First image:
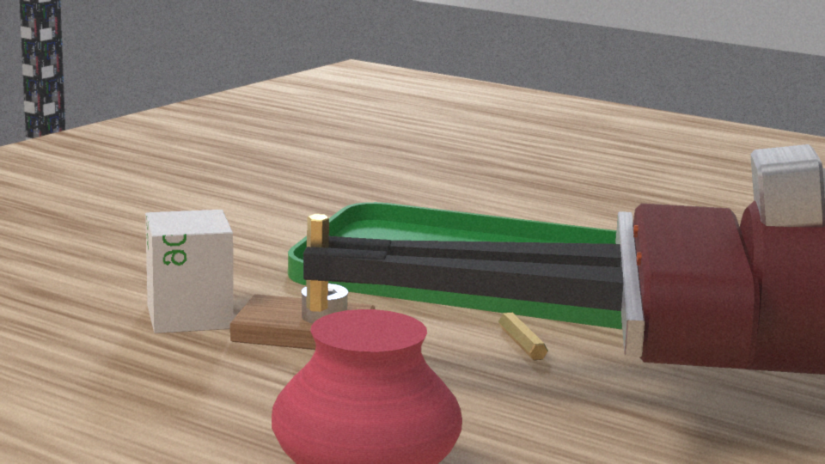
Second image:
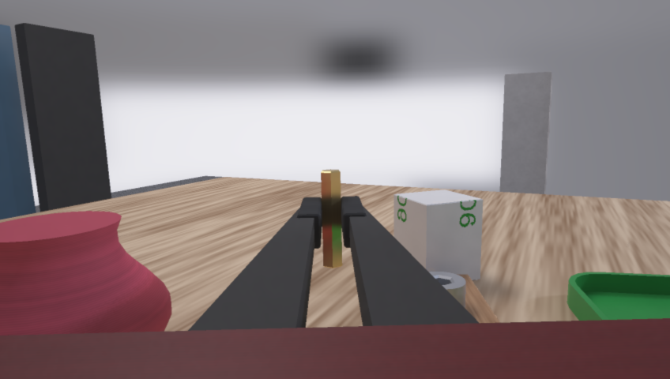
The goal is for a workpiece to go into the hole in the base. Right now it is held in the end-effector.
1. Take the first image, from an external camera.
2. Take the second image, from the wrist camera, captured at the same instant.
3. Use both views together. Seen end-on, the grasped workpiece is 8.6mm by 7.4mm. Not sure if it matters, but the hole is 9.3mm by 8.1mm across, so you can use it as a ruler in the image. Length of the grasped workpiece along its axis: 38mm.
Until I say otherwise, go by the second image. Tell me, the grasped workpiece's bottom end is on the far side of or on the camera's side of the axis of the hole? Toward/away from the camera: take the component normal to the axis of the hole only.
Camera's side

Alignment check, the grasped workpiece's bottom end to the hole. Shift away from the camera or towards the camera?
Away

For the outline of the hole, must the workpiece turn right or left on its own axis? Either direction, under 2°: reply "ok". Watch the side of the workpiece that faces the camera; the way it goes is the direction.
Left

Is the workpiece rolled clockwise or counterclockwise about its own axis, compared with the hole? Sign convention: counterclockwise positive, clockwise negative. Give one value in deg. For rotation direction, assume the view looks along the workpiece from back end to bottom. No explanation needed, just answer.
4.3
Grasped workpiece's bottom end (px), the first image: (317,308)
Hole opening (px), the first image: (324,291)
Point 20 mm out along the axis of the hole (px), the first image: (325,246)
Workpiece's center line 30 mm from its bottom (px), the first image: (317,235)
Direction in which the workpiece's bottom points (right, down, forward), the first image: [-0.03, 0.95, 0.30]
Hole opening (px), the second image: (441,279)
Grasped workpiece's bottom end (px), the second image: (332,265)
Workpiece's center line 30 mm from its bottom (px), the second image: (331,190)
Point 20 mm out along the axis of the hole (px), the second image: (442,232)
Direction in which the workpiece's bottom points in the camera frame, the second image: [0.02, 0.99, 0.16]
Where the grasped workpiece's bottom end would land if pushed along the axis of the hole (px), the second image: (333,286)
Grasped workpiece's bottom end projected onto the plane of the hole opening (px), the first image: (316,329)

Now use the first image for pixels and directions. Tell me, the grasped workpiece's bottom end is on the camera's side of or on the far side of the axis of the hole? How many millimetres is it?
Camera's side, 44.0 mm

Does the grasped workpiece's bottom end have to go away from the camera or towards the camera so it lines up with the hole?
Away
